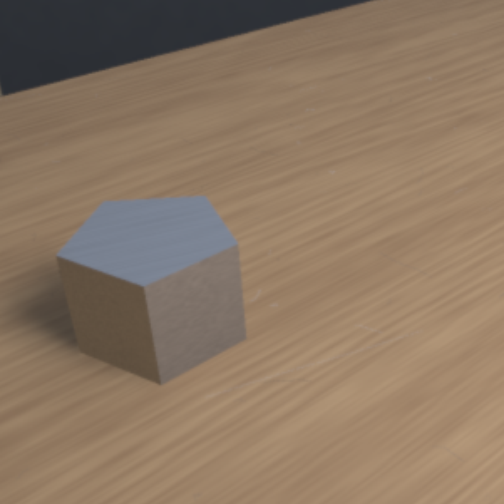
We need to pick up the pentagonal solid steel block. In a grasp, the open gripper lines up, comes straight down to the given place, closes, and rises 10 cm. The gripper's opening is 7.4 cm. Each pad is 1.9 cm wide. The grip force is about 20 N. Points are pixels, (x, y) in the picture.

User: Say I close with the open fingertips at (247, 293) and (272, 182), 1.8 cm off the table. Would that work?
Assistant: No.
